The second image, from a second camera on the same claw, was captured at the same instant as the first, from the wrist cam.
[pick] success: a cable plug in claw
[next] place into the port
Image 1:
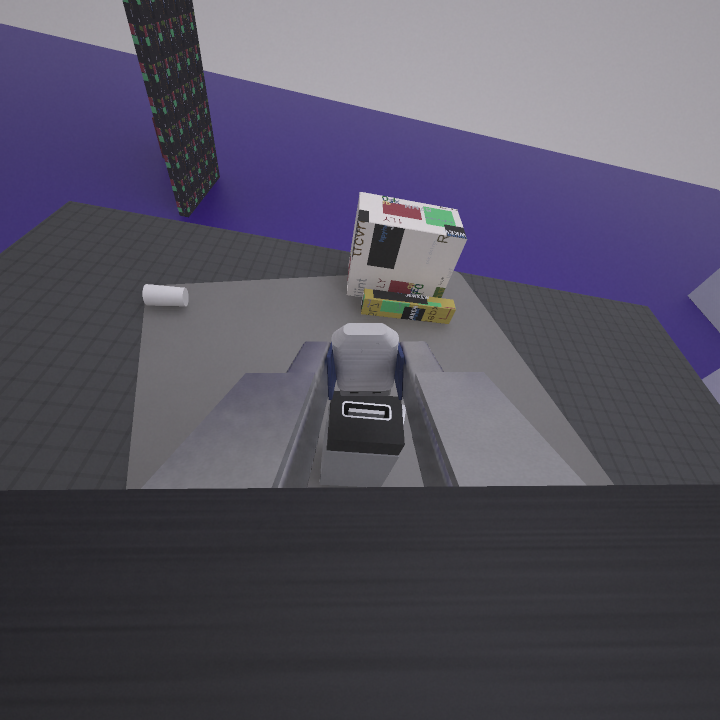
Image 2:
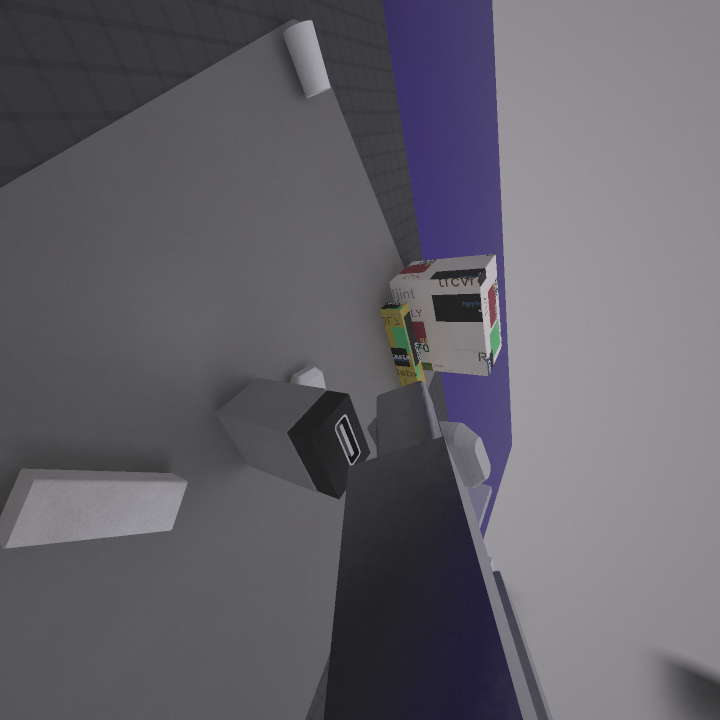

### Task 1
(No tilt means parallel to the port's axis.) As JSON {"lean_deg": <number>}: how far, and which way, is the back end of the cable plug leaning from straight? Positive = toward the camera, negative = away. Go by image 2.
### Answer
{"lean_deg": 9}

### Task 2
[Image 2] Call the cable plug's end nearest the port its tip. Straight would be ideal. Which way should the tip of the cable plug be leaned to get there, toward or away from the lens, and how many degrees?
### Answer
Toward the lens, 9°

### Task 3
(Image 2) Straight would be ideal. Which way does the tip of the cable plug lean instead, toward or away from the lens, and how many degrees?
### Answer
Away from the lens, 9°

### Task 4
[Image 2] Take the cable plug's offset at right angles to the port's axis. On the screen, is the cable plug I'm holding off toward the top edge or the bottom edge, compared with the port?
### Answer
top

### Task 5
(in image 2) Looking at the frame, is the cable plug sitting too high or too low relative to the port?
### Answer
Too high

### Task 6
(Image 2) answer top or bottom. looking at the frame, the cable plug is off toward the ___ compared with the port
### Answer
top

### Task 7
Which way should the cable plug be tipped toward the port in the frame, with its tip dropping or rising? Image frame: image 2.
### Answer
rising

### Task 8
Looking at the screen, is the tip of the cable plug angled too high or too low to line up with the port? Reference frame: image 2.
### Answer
Too low

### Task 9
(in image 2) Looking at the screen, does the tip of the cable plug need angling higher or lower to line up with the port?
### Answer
Higher

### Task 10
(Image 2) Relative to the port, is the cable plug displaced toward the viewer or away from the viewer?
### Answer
Toward the viewer
